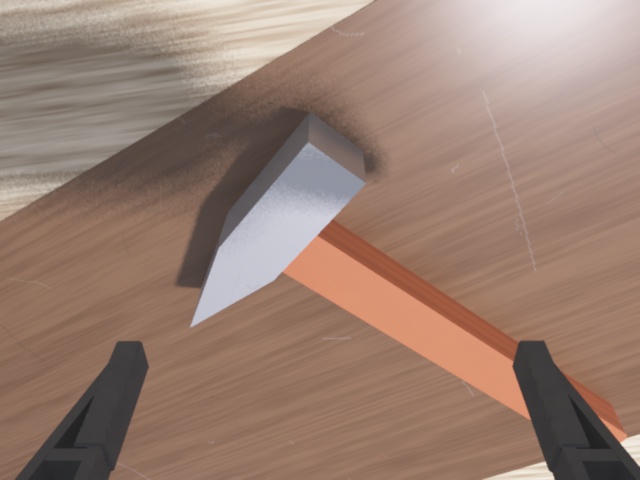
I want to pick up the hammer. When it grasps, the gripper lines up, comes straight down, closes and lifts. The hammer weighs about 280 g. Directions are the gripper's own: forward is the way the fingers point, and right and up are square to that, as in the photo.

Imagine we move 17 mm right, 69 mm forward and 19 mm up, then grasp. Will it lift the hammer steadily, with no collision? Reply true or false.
false

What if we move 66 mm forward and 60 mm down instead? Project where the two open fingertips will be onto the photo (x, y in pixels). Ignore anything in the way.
(220, 334) and (438, 333)

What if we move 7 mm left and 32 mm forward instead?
(151, 269) and (458, 267)

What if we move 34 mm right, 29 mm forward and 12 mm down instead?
(300, 308) and (600, 307)
